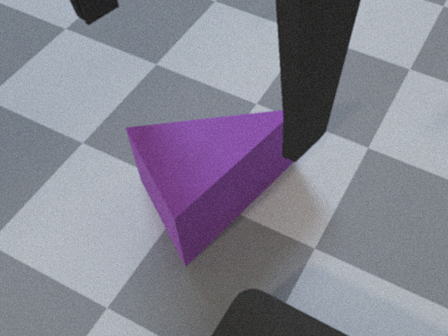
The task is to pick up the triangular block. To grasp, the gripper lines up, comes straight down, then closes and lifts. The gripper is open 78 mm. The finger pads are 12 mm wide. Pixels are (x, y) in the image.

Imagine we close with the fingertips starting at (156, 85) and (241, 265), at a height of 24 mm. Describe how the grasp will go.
It's held firmly, and lifts cleanly.
